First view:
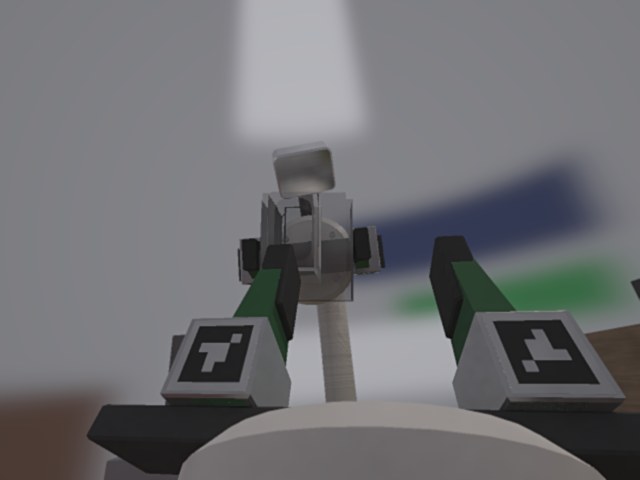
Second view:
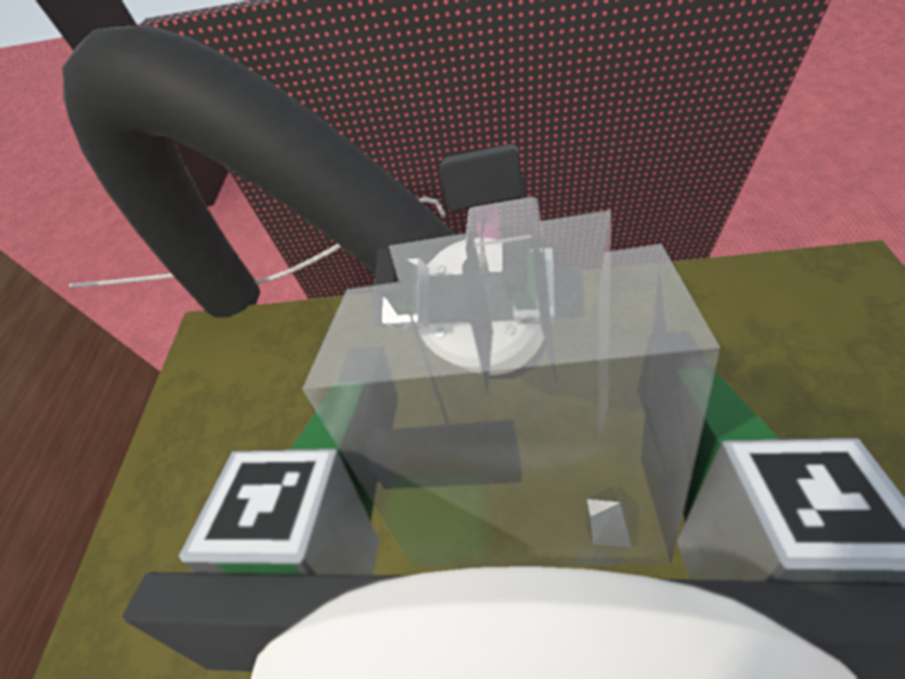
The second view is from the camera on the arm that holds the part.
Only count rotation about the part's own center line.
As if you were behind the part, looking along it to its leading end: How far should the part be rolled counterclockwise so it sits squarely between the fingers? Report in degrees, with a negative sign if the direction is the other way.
-6
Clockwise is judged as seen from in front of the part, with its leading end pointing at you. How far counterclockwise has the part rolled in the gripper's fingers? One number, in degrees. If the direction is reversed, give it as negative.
-6
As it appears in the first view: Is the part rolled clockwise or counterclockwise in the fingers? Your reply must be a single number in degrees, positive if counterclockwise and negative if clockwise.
-6
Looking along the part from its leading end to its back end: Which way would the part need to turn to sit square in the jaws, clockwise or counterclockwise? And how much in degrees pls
Counterclockwise, 6 degrees
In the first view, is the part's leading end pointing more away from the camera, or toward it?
Toward
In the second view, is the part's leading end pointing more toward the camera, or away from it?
Away
